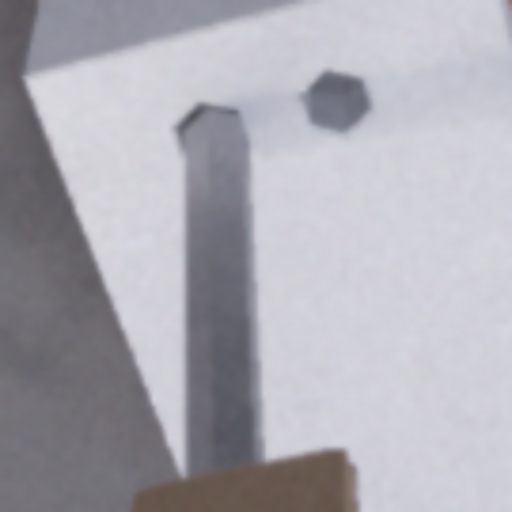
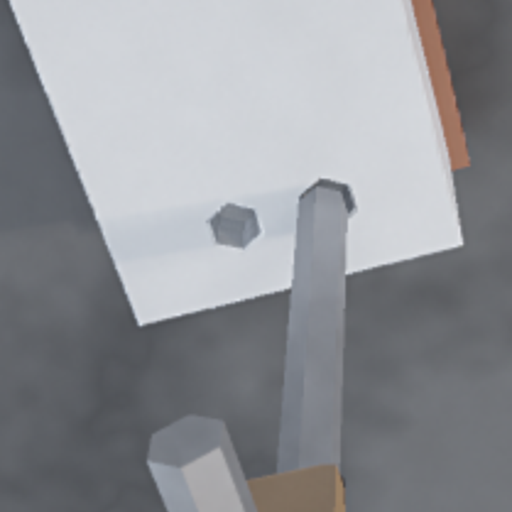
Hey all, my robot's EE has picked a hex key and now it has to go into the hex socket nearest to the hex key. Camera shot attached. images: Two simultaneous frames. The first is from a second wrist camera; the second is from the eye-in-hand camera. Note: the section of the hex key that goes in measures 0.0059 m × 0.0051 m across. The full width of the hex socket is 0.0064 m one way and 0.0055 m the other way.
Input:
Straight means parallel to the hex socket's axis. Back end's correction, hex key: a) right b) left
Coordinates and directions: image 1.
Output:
b
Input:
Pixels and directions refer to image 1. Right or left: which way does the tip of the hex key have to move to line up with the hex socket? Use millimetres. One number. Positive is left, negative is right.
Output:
0.6
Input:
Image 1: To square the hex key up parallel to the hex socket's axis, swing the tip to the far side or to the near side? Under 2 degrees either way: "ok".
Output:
ok
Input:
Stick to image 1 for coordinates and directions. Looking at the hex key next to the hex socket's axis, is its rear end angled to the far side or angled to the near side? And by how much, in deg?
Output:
Near side, 1.2 degrees
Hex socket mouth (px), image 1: [210, 136]
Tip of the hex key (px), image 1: [217, 136]
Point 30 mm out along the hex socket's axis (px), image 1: [198, 331]
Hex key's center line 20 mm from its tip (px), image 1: [219, 256]
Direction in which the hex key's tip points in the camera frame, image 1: [0.01, -0.60, 0.80]
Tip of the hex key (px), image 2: [323, 206]
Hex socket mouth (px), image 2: [328, 204]
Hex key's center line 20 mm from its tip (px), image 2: [317, 300]
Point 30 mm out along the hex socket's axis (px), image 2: [332, 346]
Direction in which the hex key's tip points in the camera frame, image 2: [0.09, -0.63, 0.77]
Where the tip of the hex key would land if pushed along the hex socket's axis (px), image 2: [323, 205]
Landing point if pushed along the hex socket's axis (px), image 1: [217, 134]
